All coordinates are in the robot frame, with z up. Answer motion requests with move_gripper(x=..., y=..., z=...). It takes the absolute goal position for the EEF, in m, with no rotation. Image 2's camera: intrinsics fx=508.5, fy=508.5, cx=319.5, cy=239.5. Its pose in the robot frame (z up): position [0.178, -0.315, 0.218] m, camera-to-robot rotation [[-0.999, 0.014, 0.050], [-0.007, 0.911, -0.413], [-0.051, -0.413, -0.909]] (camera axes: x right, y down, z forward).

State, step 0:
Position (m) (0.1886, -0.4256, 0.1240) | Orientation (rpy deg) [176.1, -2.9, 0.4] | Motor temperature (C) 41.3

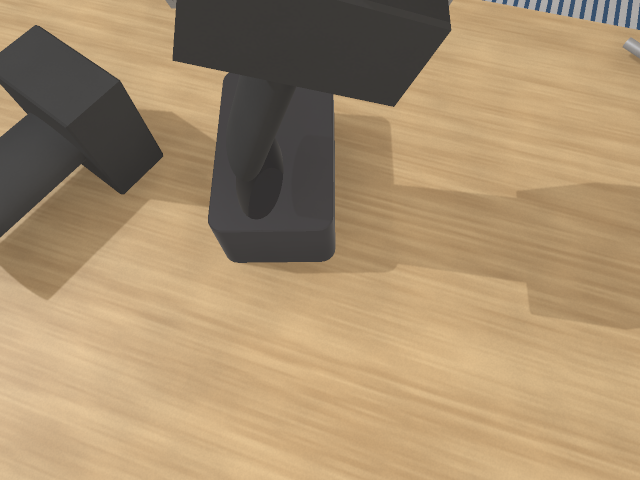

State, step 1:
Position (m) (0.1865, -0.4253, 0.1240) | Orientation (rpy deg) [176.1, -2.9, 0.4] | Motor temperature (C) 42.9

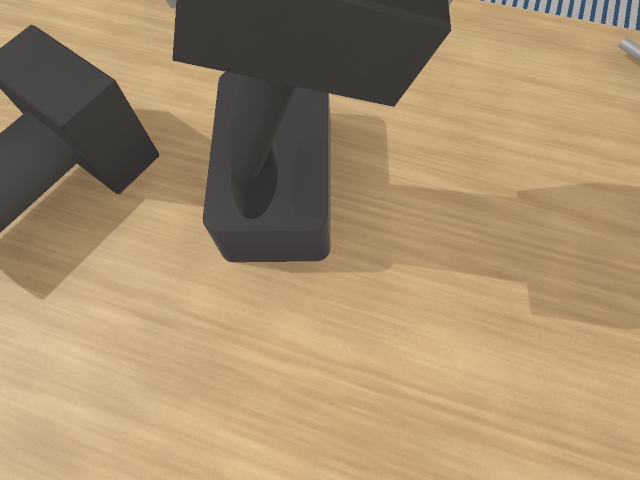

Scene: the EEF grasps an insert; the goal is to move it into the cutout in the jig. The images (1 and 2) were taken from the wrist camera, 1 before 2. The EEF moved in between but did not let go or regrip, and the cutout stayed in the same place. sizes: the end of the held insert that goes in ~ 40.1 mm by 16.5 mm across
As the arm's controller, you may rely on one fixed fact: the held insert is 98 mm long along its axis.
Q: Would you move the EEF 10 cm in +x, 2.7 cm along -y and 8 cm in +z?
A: move_gripper(x=0.2865, y=-0.4523, z=0.2040)
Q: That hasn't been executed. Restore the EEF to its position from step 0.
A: move_gripper(x=0.1886, y=-0.4256, z=0.1240)
